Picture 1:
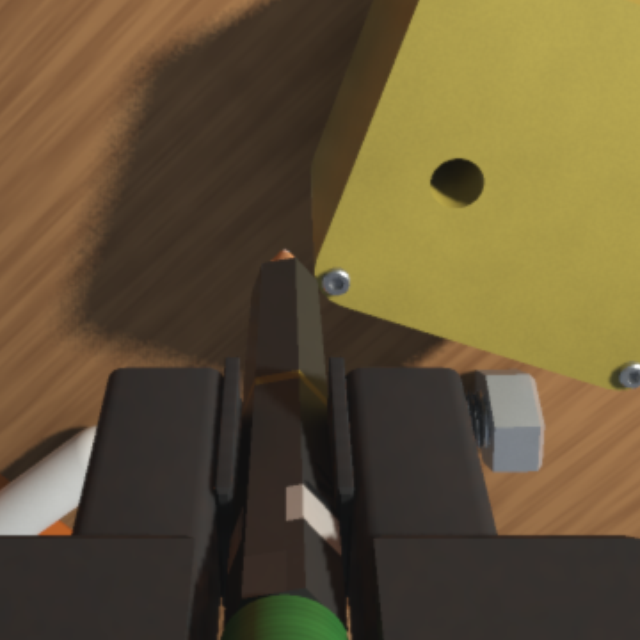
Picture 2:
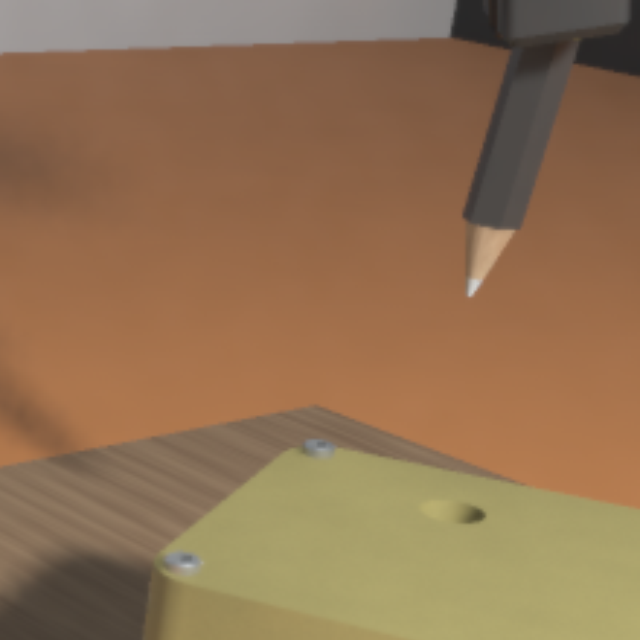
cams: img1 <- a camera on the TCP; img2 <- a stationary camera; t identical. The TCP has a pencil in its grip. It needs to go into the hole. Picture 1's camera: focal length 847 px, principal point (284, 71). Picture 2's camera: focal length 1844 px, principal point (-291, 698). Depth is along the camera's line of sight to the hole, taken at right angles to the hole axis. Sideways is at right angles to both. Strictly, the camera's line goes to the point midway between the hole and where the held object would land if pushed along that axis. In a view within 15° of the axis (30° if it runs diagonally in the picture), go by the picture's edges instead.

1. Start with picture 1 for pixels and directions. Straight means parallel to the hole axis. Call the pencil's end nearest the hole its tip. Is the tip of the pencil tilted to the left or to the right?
The tip is tilted to the left.
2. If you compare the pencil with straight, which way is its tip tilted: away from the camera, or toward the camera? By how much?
Away from the camera, 5 degrees
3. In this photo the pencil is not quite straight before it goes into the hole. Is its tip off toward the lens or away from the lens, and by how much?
Away from the lens, 5°
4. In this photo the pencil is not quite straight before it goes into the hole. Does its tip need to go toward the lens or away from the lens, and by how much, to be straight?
Toward the lens, 5°
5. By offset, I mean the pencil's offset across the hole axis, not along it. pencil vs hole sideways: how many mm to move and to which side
34.3 mm, right
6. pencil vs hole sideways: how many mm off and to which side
34.3 mm, left
